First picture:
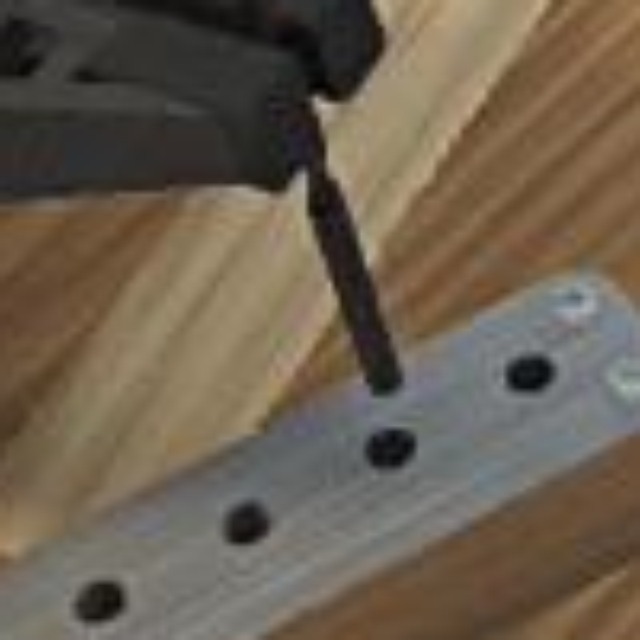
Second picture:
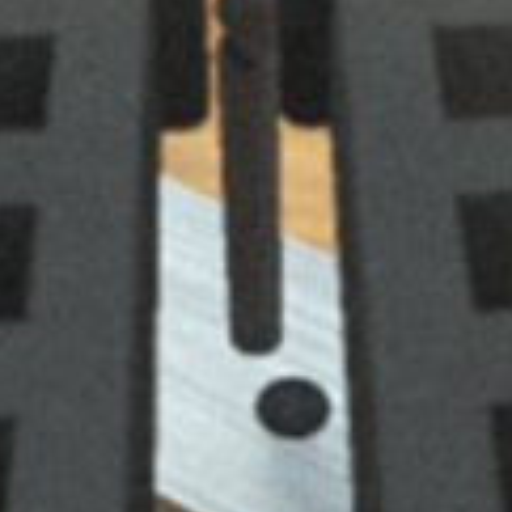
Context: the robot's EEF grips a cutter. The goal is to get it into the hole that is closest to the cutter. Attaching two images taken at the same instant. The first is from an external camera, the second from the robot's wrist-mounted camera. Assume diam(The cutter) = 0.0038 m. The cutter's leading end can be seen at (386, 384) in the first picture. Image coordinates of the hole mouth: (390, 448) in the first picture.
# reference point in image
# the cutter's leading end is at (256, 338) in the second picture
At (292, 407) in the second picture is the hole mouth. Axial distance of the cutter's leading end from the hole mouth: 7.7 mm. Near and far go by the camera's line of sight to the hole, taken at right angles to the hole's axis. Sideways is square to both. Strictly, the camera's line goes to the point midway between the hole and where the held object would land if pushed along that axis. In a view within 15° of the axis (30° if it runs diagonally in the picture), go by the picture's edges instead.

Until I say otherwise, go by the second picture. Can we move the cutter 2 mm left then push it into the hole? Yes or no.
No. That move goes the wrong way. Shift the cutter 2 mm right. Then guide it straight in.
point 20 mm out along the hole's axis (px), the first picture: (346, 325)
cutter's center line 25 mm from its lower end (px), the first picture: (331, 222)
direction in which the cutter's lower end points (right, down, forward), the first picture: [0.07, 0.61, 0.79]
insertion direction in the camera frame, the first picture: [0.07, 0.60, 0.80]
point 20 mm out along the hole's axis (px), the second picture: (292, 214)
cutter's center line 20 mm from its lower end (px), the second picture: (249, 129)
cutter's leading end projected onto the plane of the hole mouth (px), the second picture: (257, 407)
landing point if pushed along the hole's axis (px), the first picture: (402, 430)
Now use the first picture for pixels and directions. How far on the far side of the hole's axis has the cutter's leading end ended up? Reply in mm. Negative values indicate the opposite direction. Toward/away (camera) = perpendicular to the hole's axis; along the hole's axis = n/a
2
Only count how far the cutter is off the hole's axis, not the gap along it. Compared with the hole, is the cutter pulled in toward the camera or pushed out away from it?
Pushed out
